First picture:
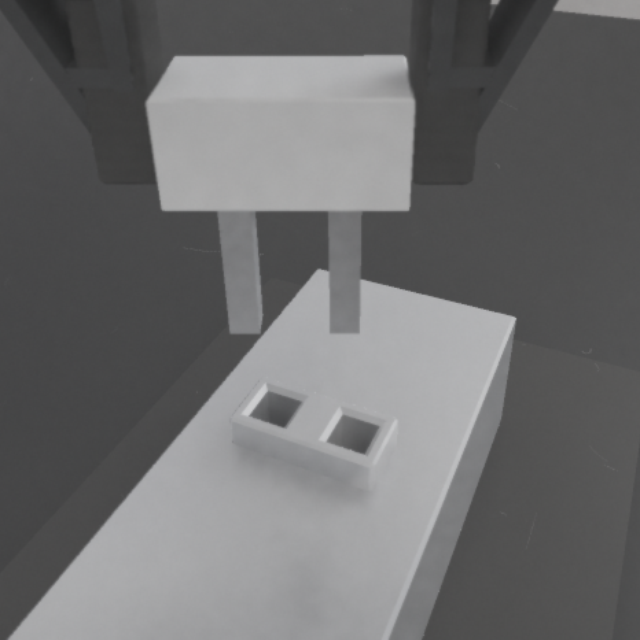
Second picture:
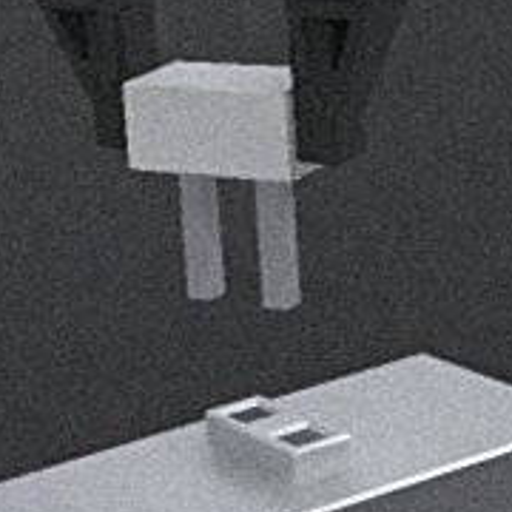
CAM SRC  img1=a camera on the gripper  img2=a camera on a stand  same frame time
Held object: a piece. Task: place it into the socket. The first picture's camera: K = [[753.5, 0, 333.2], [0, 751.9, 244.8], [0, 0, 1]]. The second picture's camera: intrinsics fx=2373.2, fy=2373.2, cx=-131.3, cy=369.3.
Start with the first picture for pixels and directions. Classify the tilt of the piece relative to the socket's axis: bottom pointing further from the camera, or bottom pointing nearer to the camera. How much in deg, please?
0 degrees
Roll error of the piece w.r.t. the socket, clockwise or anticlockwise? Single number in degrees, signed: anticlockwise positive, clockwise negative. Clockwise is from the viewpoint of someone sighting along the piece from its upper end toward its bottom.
23
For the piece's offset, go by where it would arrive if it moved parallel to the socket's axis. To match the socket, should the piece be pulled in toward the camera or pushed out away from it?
Pushed out
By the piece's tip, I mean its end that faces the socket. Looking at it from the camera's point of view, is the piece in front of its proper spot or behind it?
front
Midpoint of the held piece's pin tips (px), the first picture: [295, 324]
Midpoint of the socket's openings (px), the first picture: [313, 417]
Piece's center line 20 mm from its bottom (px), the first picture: [289, 177]
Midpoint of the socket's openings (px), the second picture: [276, 422]
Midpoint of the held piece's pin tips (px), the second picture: [243, 299]
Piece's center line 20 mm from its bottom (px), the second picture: [233, 159]
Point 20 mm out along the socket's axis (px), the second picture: [267, 287]
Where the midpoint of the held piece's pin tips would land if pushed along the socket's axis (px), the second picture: [252, 429]
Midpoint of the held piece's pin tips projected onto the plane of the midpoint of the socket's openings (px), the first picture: [300, 436]
